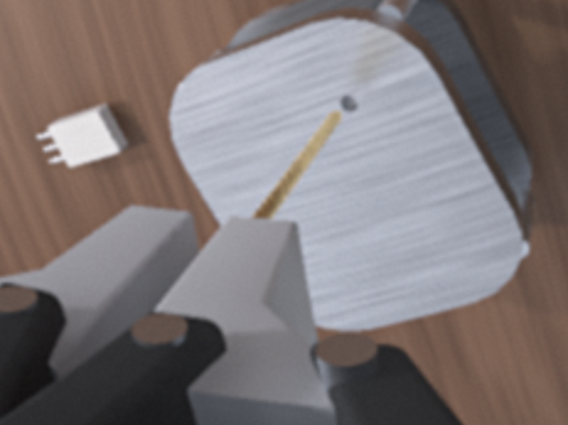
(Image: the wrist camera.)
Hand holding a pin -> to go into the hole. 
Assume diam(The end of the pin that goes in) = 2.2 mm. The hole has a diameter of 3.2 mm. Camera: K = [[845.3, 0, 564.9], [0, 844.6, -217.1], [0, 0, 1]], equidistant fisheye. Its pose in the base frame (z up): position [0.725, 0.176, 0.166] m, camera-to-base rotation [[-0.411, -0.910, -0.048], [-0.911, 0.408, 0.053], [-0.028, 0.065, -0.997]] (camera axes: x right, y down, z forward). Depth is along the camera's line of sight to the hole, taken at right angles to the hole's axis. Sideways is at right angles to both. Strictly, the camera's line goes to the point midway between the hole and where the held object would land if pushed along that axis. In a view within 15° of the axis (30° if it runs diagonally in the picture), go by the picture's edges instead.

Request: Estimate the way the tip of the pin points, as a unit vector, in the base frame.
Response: [-0.08, 0.08, -0.99]
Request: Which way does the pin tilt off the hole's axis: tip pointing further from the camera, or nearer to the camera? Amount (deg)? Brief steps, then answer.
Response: Tip at (339, 110)
30 mm back along its center line: (289, 179)
If it were straight, that would be at (283, 198)
The difference has a component of 18.3 px nearer to the camera
At about 5.39 px/mm, that's 18.3 / 5.39 = 3.4 mm
Its back end leans asin(3.4 / 30) = 7° that way, so its tip points further from the camera
=> further, 7°
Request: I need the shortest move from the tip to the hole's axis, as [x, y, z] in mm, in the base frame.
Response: [-1.1, 0.5, 0.0]
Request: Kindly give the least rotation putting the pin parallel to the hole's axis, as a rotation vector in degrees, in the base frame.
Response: [-5, -5, 0]
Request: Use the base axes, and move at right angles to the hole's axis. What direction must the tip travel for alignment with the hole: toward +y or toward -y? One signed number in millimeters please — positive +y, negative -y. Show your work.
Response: Move to the right ≈ 0.6 mm, along [-0.84, -0.54, 0.00]
Move further from the camera ≈ 1.0 mm, along [-0.54, 0.84, 0.00]
y: 0.6 × -0.54 + 1.0 × 0.84 = 0.5 mm
=> 0.5
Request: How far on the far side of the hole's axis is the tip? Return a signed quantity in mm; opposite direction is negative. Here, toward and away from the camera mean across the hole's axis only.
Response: -1.0
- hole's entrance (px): (348, 103)
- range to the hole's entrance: 15.5 cm
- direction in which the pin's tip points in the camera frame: [-0.02, 0.04, 1.00]
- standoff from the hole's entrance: 5.5 mm
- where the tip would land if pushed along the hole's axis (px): (348, 97)
